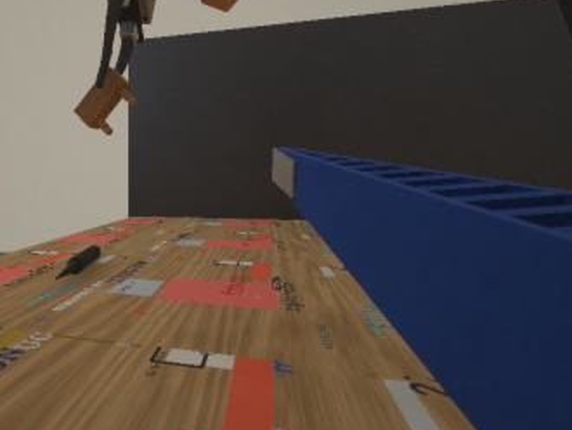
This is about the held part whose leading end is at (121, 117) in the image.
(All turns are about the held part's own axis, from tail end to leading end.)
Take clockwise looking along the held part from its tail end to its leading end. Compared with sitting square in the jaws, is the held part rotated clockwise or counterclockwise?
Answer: Clockwise

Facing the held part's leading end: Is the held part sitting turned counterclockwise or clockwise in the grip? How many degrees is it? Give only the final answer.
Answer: 30° counterclockwise

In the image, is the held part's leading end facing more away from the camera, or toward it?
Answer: Toward

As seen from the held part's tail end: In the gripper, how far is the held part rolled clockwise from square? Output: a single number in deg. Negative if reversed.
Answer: 30

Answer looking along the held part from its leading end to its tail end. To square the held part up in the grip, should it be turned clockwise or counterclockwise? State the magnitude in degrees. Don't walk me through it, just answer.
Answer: 30° clockwise
